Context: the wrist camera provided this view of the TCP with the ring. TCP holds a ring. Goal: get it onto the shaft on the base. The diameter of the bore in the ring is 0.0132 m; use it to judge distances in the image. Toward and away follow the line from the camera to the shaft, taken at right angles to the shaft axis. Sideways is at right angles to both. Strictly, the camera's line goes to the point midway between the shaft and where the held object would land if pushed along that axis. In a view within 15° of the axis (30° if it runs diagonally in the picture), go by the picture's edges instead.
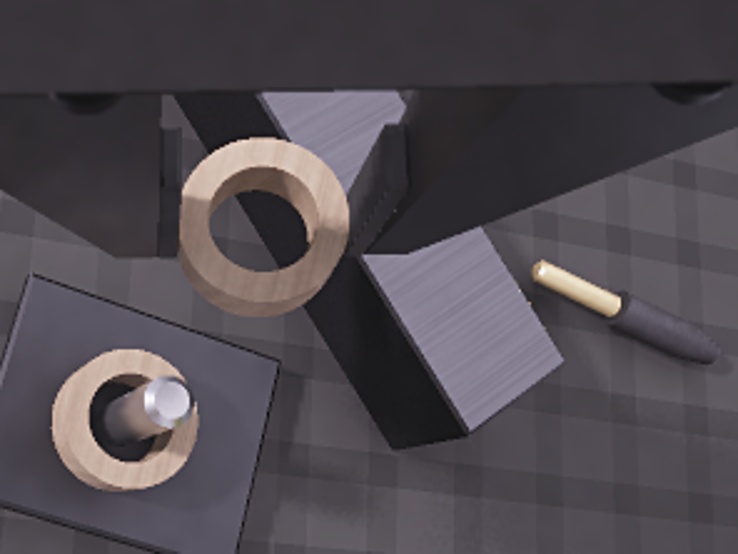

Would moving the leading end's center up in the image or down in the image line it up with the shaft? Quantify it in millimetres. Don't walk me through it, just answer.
12.1 mm down
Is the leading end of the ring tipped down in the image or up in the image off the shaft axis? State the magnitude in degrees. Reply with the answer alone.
9° down
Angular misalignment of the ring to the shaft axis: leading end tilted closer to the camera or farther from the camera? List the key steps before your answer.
Leading end at [256, 239]
10 mm back along its center line: [264, 213]
If it were straight, that would be at [290, 214]
The difference has a component of 19.8 px closer to the camera
At about 7.41 px/mm, that's 19.8 / 7.41 = 2.7 mm
Its rear end leans asin(2.7 / 10) = 16° that way, so its leading end points farther from the camera
Answer: farther
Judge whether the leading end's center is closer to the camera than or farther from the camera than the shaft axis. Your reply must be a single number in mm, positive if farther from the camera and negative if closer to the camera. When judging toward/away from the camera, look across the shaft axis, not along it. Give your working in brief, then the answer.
Leading end at [256, 239], shaft at [172, 400]
Gap along the axis ≈ 8.8 mm
Pushed straight on, it lands at [229, 258]
Its miss has a component of 122.4 px farther from the camera
Scale that way ≈ 6.9 px/mm
Offset = 122.4 / 6.9 = 17.7 mm
Answer: +17.7
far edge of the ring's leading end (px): [321, 196]
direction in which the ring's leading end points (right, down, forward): [0.03, 0.19, 0.98]
